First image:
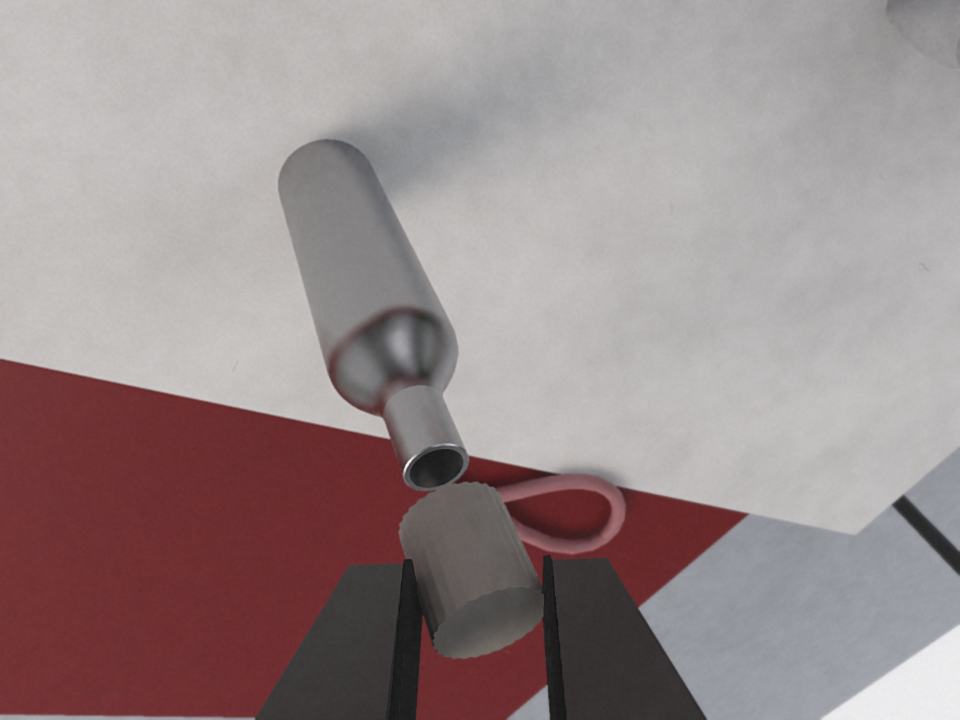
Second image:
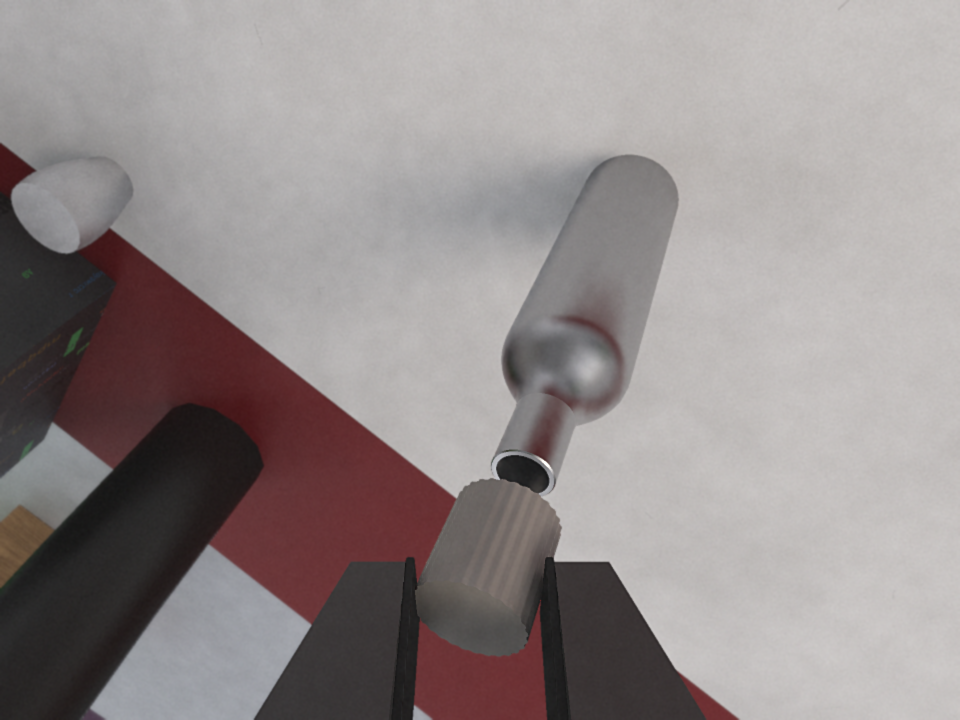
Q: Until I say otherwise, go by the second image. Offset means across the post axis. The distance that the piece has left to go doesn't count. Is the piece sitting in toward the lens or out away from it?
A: in
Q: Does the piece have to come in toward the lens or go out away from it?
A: out
